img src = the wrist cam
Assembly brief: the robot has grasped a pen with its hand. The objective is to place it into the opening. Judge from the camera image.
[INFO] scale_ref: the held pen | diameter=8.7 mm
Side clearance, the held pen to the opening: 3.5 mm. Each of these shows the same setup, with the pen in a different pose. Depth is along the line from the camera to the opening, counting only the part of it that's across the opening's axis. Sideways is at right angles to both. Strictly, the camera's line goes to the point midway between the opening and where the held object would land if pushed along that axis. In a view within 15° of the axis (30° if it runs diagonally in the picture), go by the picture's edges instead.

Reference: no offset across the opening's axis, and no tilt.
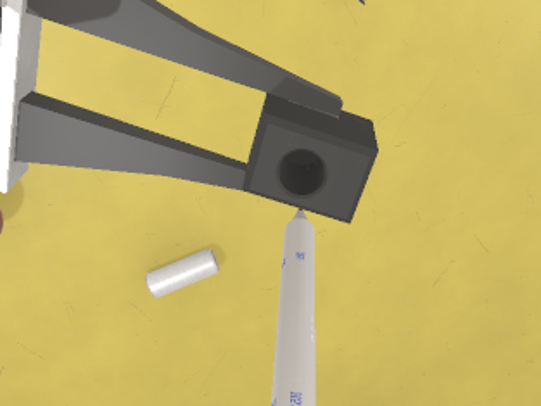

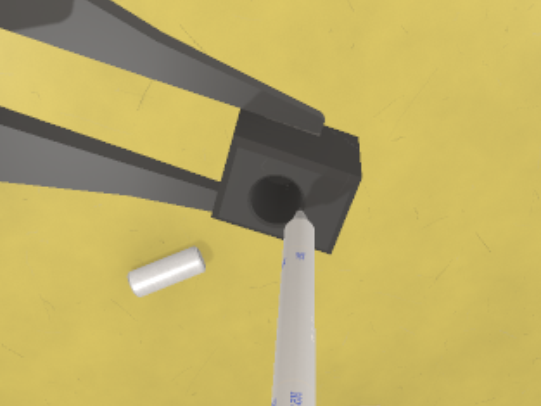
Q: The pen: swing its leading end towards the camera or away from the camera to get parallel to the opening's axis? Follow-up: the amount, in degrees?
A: 3 degrees towards

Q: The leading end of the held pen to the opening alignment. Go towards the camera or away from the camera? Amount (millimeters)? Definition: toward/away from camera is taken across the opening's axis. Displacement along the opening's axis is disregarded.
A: 1.5 mm towards
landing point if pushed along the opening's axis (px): [300, 208]
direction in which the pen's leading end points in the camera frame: [0.00, -0.60, 0.80]

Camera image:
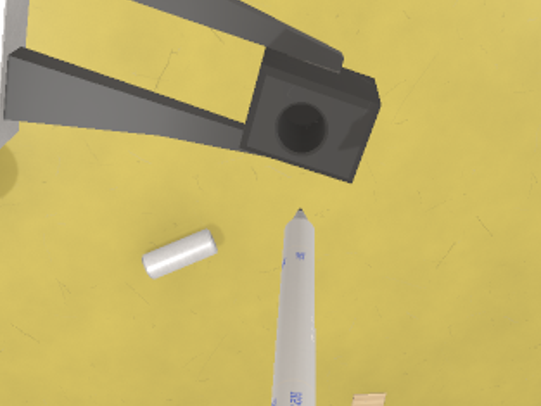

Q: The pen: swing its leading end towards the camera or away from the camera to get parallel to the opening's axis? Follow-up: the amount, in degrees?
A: 0 degrees

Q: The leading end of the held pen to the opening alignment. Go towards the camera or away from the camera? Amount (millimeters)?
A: 14.8 mm towards
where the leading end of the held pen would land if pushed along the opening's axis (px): [301, 174]
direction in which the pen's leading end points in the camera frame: [0.00, -0.60, 0.80]

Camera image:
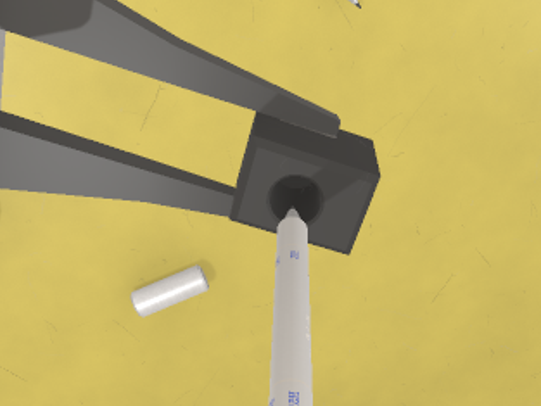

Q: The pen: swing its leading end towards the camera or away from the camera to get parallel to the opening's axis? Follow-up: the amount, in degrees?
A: 0 degrees

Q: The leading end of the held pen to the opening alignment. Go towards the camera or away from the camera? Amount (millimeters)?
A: 1.7 mm towards
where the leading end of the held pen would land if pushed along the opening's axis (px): [292, 207]
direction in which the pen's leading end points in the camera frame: [-0.02, -0.60, 0.80]

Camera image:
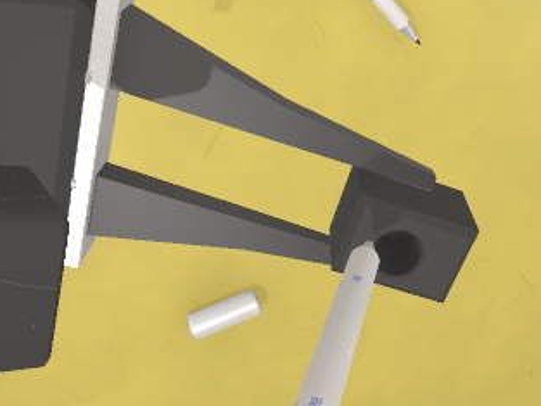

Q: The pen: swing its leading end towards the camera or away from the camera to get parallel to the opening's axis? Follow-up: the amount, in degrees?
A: 7 degrees towards

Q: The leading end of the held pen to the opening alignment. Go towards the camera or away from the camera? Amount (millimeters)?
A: 8.3 mm away
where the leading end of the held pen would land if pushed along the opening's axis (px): [370, 236]
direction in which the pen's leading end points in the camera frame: [0.19, -0.52, 0.83]

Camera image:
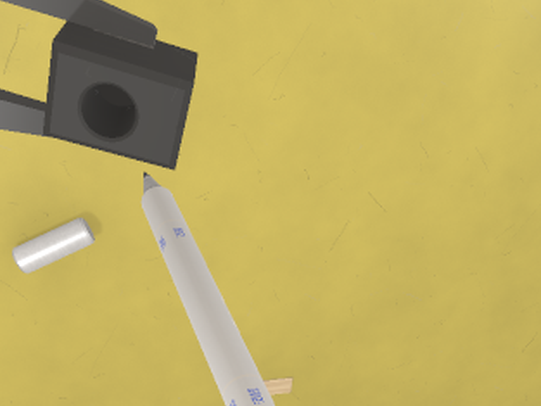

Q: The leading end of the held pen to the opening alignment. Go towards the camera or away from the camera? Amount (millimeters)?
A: 5.3 mm towards
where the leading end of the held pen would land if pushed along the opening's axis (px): [150, 147]
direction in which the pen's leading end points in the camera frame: [-0.36, -0.66, 0.66]

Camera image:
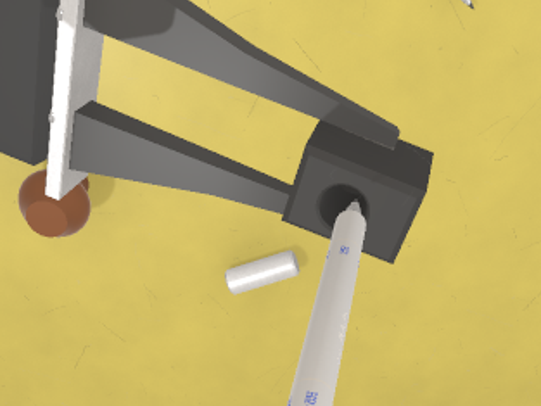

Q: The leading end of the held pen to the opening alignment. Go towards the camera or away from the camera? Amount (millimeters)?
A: 8.7 mm away
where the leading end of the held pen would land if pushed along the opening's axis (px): [360, 188]
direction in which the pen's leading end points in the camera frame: [0.14, -0.62, 0.77]
